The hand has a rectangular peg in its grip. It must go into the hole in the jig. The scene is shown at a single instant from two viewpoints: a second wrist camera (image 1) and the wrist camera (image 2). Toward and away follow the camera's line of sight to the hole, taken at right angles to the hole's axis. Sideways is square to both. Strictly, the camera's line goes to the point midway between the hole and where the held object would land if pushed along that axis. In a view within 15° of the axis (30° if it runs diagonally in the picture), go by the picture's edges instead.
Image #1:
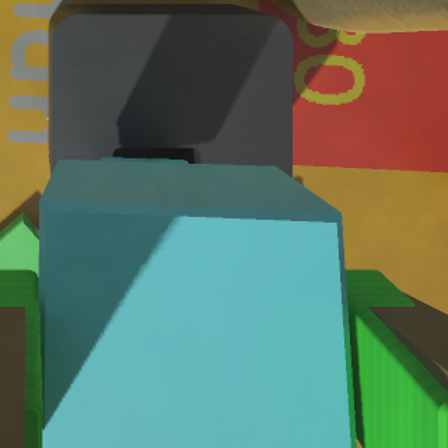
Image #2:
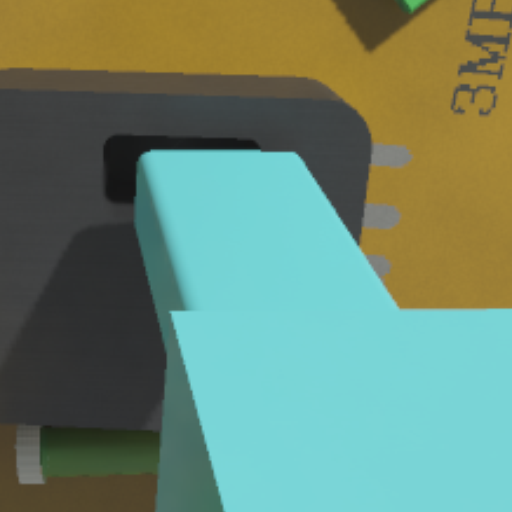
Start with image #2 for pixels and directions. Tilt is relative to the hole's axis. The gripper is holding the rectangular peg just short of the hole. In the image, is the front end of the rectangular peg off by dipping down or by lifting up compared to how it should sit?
up
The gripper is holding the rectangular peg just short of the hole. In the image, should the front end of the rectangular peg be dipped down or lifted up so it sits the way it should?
down
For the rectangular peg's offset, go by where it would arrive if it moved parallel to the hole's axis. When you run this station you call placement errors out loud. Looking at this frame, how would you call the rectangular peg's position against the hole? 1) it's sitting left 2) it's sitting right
2
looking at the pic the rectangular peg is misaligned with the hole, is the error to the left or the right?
to the right
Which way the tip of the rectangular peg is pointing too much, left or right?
It points too much to the left.
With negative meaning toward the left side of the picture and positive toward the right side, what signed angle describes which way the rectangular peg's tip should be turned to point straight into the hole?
+7°
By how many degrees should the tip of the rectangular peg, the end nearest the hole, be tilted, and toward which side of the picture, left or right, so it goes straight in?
7° to the right
